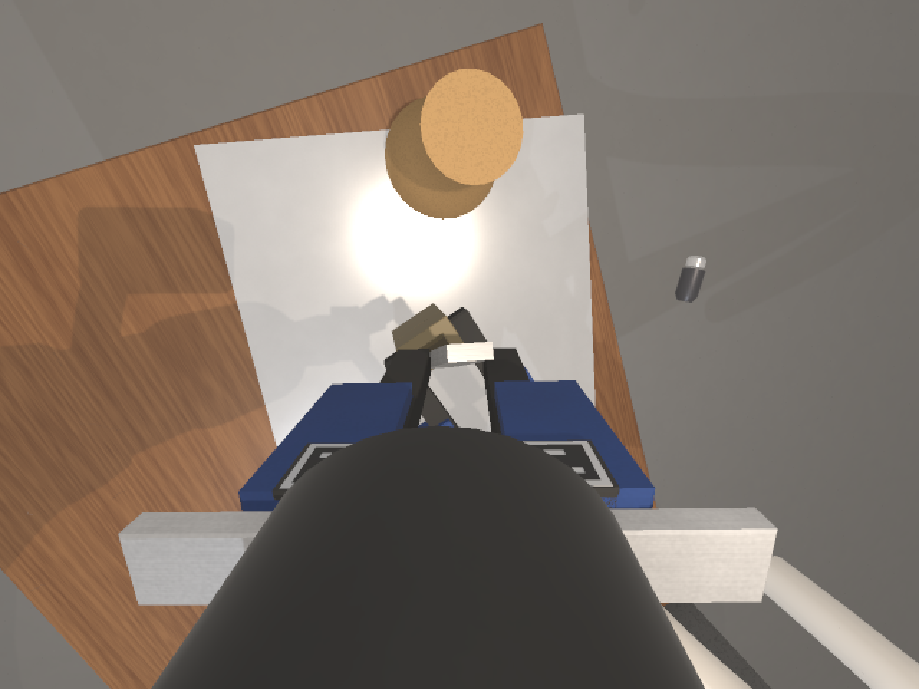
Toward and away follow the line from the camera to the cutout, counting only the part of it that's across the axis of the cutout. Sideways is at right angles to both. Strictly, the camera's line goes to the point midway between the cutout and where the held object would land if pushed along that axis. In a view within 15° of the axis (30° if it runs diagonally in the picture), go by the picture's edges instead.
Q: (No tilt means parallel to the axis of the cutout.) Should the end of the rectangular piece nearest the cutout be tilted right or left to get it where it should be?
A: right

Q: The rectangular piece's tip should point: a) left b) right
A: b

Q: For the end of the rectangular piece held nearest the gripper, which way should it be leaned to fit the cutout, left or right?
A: left

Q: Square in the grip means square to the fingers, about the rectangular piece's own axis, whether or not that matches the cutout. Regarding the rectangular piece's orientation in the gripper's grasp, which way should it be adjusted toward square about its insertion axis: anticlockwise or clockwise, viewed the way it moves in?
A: Clockwise

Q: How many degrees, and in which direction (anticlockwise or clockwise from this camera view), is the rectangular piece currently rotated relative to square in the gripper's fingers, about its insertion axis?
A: 4°, anticlockwise

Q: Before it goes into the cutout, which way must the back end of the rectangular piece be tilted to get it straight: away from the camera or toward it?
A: The back end must be tilted 16° away from the camera.

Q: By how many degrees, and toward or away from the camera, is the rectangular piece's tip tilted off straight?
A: 16 degrees, away from the camera.

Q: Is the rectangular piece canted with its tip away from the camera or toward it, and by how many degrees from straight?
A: Tip away from the camera, 16°

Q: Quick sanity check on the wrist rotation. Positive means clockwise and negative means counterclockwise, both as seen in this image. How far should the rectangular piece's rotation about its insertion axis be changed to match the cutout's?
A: -32°

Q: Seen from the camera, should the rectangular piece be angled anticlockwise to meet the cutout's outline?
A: Yes
